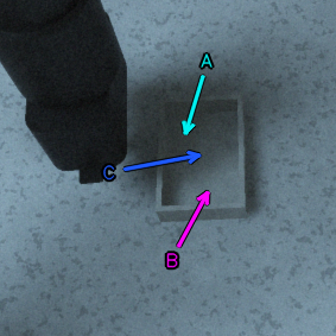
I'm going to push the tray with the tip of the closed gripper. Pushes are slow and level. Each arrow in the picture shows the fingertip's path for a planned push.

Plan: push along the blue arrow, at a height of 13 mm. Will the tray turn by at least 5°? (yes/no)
no
